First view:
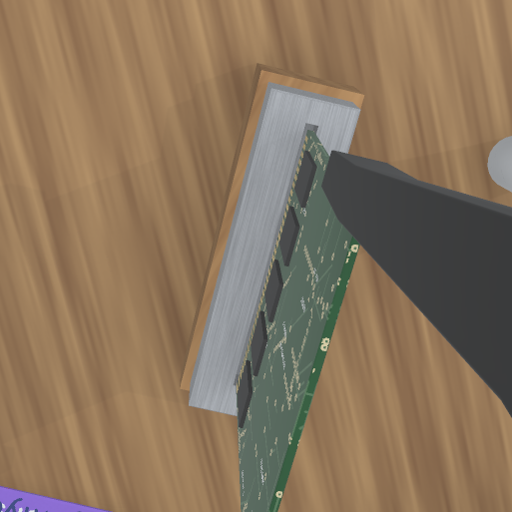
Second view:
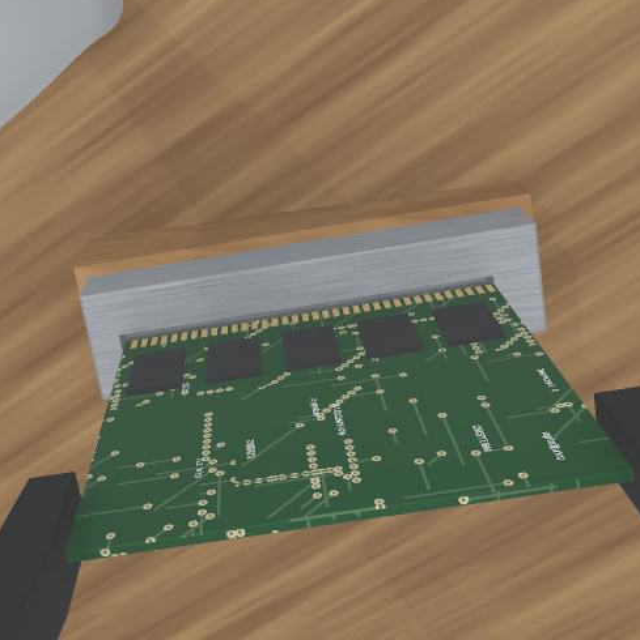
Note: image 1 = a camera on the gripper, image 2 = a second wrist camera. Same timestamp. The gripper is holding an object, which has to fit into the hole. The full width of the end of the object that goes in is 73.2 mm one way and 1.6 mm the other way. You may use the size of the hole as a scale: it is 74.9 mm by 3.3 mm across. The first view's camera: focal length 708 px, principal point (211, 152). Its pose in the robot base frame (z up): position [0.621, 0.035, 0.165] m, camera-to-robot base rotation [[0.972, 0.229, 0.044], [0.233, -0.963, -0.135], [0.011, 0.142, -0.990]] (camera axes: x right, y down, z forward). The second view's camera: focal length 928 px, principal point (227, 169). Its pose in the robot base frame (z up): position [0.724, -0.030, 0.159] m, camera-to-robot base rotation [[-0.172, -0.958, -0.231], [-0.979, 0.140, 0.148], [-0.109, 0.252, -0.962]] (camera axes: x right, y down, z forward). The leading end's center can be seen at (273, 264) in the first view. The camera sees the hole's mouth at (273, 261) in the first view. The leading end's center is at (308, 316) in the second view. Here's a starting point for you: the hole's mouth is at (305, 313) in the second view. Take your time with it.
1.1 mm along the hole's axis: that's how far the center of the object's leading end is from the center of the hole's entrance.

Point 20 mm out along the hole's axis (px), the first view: (280, 294)
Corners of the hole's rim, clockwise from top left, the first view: (305, 122), (318, 125), (244, 387), (233, 385)
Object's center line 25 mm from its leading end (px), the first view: (281, 308)
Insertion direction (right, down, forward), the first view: [0.01, -0.24, 0.97]
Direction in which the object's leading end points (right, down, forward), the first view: [0.01, -0.24, 0.97]
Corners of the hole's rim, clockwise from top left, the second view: (118, 335), (493, 275), (495, 291), (122, 350)
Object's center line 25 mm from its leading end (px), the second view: (318, 373)
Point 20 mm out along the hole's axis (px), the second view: (313, 357)
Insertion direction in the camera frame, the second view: [0.01, -0.24, 0.97]
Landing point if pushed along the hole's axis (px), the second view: (307, 314)
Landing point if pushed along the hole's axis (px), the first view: (272, 263)
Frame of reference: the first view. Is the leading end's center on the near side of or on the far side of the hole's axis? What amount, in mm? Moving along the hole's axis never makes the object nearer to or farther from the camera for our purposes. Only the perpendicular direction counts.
0.3 mm to the far side
